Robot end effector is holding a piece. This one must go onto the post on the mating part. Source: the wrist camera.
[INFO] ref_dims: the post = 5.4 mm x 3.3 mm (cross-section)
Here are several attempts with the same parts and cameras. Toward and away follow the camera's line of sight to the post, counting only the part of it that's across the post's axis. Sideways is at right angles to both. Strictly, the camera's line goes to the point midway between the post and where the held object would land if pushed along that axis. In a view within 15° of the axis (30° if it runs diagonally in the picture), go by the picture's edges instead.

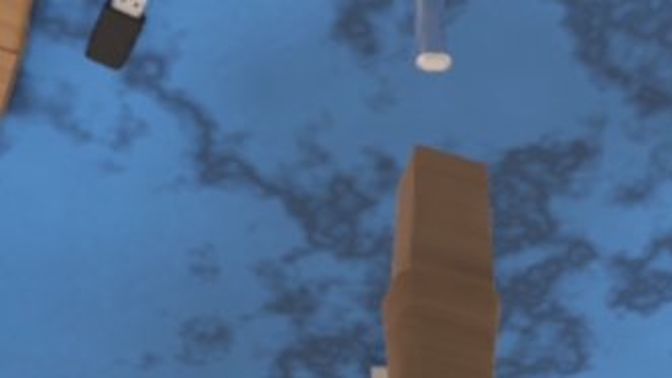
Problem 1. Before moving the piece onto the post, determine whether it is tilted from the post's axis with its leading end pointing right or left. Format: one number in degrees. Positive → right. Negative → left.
3
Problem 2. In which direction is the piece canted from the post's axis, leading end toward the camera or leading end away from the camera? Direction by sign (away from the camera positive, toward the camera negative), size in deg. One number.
0
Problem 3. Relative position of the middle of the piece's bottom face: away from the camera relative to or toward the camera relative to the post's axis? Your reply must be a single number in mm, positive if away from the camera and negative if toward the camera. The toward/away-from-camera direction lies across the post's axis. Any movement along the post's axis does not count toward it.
1
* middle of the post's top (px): (434, 65)
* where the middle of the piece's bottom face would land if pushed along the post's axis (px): (433, 72)
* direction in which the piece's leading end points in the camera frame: [-0.01, -0.57, 0.82]

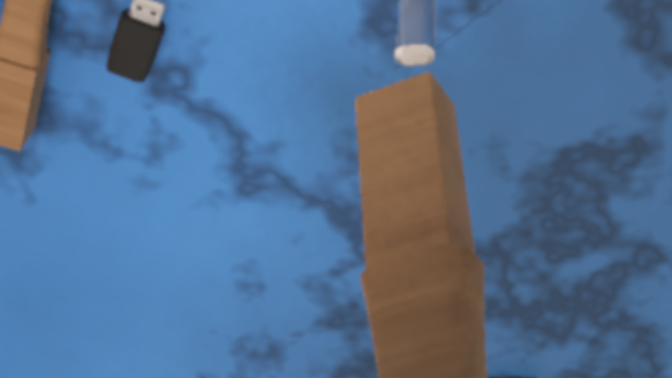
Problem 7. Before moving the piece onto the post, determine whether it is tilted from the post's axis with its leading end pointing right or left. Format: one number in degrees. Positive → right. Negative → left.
-7
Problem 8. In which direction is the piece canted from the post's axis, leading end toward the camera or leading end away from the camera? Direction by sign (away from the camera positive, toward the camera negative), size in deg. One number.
-18
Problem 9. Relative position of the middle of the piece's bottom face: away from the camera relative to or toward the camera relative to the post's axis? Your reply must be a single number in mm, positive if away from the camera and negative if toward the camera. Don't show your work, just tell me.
-1
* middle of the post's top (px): (414, 58)
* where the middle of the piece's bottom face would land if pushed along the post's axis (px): (408, 51)
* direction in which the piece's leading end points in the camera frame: [-0.11, -0.80, 0.60]

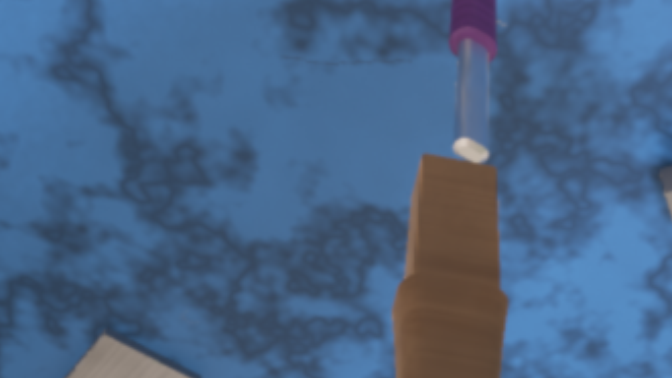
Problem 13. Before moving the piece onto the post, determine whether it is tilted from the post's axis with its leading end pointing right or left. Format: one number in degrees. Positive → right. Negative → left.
-1
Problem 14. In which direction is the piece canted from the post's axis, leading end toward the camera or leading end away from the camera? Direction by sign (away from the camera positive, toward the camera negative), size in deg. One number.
0
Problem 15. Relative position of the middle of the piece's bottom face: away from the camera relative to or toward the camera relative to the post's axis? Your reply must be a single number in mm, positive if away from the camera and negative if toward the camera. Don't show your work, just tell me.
-2
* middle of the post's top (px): (470, 154)
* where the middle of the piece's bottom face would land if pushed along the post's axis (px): (455, 144)
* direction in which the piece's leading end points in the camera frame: [0.02, -0.55, 0.84]

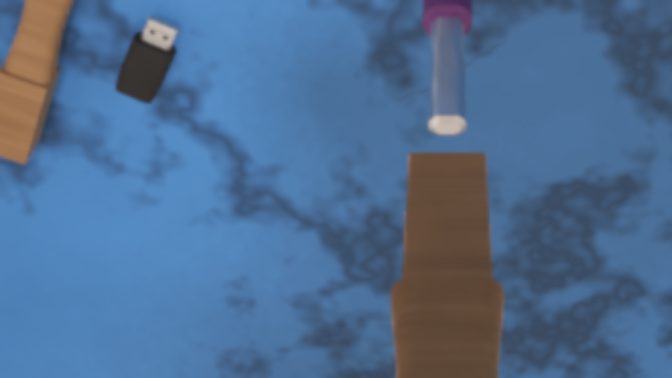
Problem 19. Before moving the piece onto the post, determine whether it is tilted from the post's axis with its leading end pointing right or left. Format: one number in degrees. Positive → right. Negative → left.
0
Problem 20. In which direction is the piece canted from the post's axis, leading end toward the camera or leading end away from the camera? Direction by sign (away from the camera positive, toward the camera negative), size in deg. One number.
0
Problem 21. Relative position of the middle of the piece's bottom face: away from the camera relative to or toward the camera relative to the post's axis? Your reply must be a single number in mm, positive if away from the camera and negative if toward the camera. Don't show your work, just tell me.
0
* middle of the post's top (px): (447, 128)
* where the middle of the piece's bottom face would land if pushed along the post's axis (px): (447, 128)
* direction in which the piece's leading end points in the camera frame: [-0.01, -0.57, 0.82]

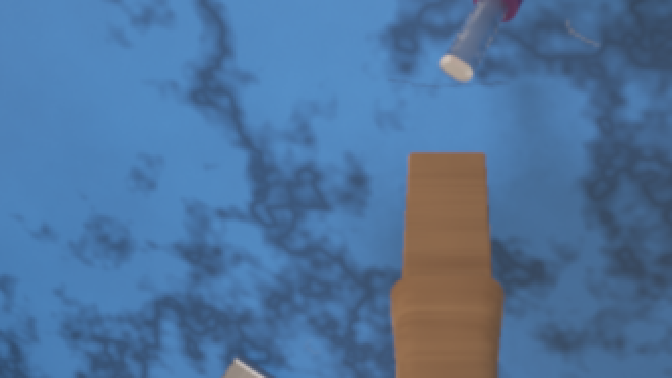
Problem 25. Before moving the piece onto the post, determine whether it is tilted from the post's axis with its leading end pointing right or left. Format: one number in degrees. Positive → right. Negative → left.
-16
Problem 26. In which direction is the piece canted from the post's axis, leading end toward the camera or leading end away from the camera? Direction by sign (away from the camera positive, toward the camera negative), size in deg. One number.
-2
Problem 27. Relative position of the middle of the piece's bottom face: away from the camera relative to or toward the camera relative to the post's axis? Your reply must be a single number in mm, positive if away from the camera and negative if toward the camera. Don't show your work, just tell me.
4
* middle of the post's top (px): (454, 71)
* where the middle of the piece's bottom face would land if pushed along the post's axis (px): (479, 111)
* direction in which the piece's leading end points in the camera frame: [-0.01, -0.57, 0.82]

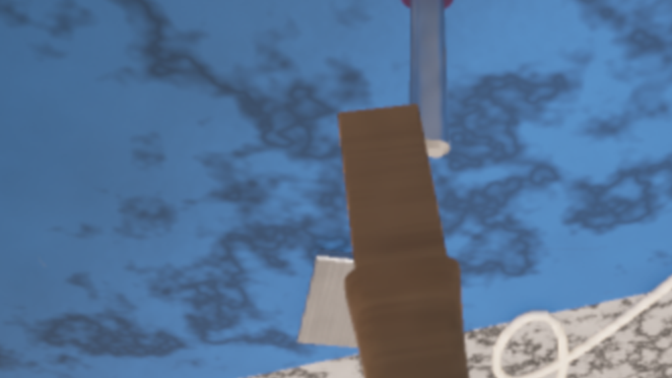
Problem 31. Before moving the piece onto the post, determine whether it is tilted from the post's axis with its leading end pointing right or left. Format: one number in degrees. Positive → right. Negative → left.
-8
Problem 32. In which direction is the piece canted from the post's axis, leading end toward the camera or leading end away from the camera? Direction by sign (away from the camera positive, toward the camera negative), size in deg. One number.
2
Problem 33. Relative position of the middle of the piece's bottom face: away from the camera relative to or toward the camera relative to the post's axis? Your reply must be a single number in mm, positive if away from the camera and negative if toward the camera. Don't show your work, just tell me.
-6
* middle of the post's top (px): (429, 152)
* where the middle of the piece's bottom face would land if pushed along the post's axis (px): (379, 119)
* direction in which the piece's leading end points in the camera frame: [-0.16, -0.72, 0.68]

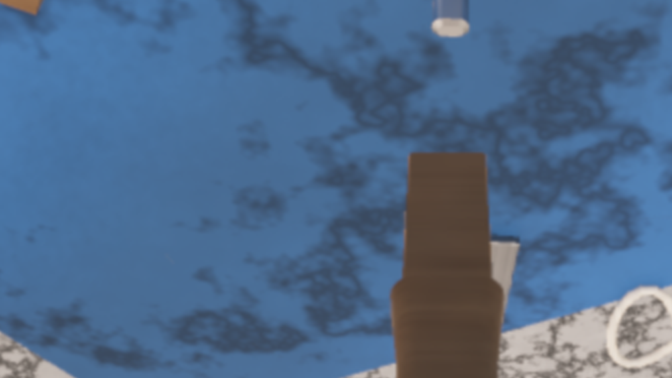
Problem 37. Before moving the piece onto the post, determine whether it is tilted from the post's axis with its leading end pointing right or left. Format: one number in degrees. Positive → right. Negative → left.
-1
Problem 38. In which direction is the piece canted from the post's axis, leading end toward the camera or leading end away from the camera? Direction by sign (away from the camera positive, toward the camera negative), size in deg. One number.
11
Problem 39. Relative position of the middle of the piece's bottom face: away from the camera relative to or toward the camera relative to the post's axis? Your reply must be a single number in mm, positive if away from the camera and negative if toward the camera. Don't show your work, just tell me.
7
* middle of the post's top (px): (450, 31)
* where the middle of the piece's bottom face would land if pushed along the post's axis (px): (449, 68)
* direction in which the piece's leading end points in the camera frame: [-0.01, -0.57, 0.82]

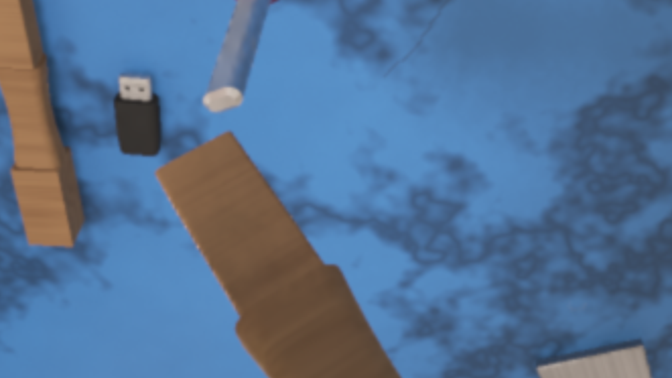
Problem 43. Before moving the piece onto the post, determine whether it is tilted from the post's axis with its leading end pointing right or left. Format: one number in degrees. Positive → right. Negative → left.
-34
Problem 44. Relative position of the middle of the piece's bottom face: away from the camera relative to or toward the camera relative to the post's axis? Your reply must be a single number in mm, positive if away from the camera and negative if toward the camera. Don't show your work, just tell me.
2
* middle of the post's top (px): (221, 103)
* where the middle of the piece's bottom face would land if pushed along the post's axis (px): (219, 112)
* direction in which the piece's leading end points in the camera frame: [-0.56, -0.61, 0.57]
